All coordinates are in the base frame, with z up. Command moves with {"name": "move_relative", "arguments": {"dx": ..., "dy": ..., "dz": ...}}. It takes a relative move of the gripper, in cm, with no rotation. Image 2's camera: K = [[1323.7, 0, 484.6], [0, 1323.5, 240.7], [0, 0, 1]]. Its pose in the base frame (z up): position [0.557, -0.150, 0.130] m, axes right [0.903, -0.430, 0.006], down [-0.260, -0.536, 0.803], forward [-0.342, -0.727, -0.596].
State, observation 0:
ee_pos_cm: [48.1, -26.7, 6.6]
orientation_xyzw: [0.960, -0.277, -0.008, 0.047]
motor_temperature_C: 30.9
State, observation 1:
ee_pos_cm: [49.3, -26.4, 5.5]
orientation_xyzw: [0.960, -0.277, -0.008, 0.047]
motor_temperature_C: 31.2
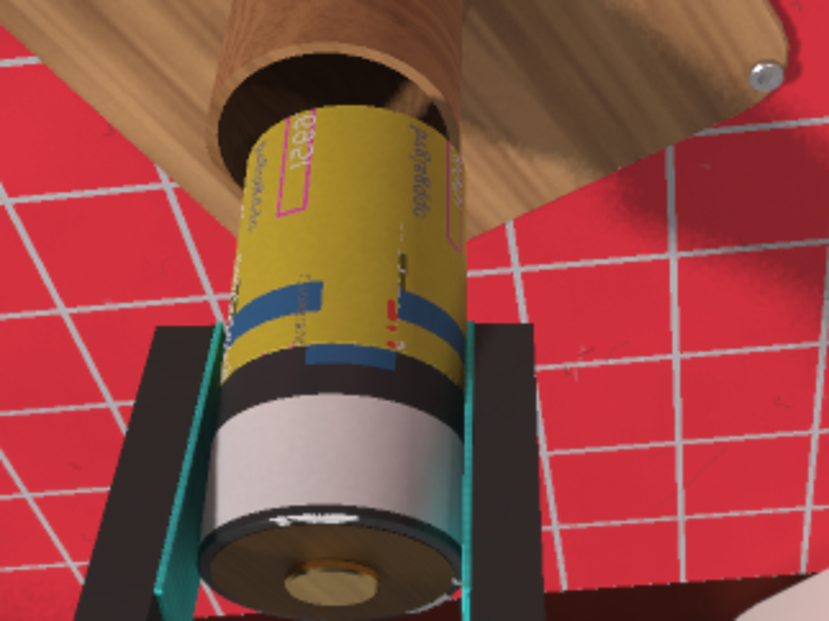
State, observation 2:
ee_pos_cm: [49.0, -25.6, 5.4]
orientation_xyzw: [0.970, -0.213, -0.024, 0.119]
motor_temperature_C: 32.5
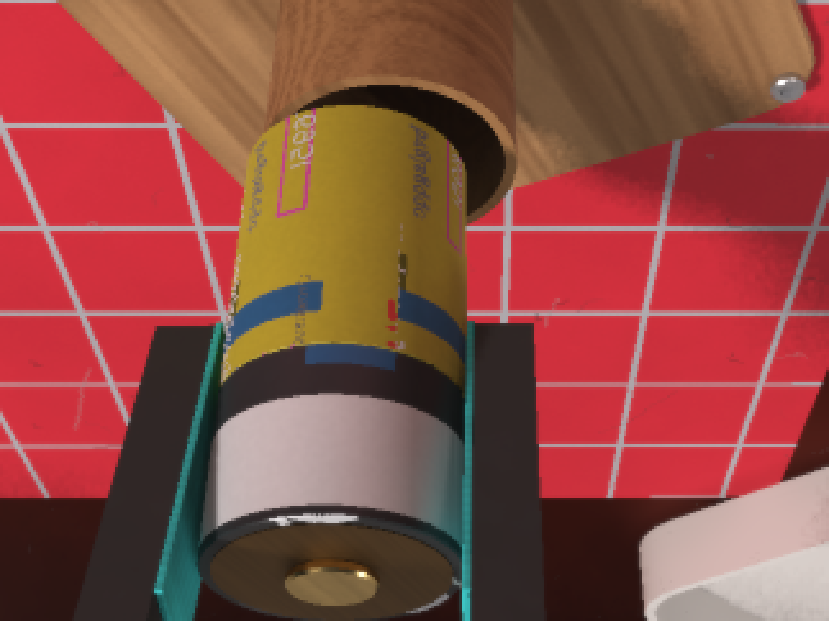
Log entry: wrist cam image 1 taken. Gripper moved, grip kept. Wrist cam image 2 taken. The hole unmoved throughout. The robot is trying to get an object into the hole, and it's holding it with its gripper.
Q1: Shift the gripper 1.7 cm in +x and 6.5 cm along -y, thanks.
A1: {"name": "move_relative", "arguments": {"dx": 1.7, "dy": -6.5, "dz": 0.0}}
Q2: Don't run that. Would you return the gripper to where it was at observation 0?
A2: {"name": "move_relative", "arguments": {"dx": -0.9, "dy": -1.1, "dz": 1.2}}
